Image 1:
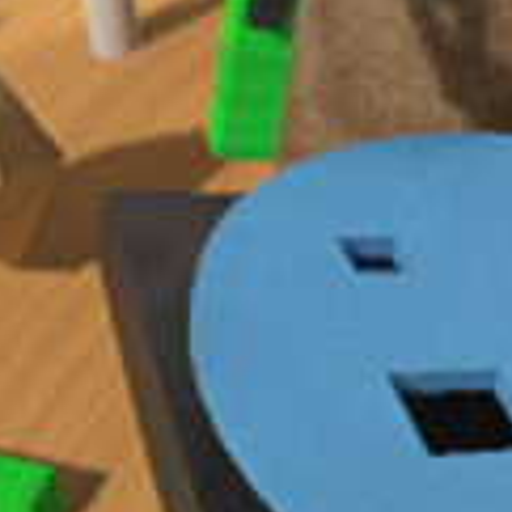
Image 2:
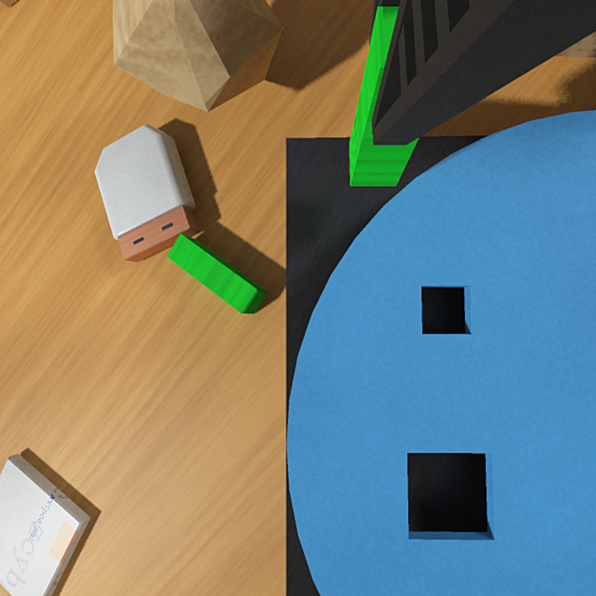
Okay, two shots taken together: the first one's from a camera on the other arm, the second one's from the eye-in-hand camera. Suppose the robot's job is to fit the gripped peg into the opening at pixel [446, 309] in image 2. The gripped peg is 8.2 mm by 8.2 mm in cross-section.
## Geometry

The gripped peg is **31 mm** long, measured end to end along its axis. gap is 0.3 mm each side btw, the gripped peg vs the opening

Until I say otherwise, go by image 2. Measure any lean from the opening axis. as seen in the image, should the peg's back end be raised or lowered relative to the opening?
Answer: it should be lowered.

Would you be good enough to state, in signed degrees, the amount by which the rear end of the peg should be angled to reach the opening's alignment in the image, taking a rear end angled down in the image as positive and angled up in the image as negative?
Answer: +8°

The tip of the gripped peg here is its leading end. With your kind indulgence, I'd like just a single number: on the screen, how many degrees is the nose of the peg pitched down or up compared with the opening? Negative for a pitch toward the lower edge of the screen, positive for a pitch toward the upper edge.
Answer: -8°

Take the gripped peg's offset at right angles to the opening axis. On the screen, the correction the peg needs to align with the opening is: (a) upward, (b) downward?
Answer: (b) downward

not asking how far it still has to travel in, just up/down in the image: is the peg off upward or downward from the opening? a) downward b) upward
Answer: b

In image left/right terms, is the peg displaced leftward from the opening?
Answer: Yes
